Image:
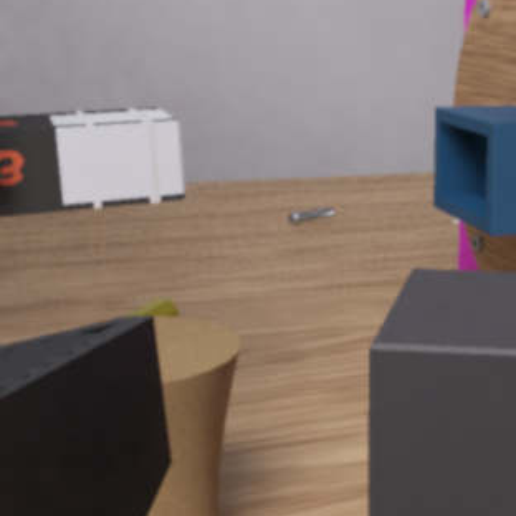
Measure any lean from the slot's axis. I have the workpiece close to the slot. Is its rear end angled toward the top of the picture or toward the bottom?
Bottom
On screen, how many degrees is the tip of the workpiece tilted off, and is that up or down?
2°, up
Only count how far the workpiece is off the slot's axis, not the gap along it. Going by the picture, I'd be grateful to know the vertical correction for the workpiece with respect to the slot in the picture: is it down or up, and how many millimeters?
Down, 7.6 mm
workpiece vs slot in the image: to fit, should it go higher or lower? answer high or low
low
